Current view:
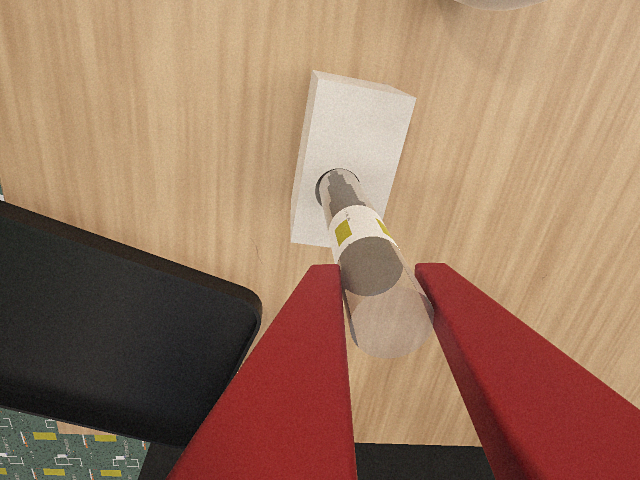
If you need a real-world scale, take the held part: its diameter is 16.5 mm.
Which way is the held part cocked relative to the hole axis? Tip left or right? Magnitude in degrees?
Left, 1°

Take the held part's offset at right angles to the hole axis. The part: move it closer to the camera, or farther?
Farther

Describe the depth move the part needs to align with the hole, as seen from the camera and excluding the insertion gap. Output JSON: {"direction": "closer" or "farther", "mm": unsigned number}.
{"direction": "farther", "mm": 1.6}

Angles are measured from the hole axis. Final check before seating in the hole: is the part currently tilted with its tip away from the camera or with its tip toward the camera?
It is tilted with its tip 3° away from the camera.

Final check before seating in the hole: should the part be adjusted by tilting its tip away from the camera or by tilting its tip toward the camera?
It should be adjusted by tilting its tip 3° toward the camera.

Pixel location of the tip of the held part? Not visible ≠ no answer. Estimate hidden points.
(338, 188)

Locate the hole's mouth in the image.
(338, 190)

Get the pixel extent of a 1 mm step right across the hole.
2.4

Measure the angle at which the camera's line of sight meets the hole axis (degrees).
21°

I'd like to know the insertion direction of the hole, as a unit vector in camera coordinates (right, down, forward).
[-0.07, -0.45, 0.89]

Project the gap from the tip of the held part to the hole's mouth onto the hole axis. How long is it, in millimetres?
1.7 mm

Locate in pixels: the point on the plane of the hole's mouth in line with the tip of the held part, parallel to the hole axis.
(338, 186)

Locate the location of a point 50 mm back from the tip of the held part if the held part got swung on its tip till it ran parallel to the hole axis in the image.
(357, 244)
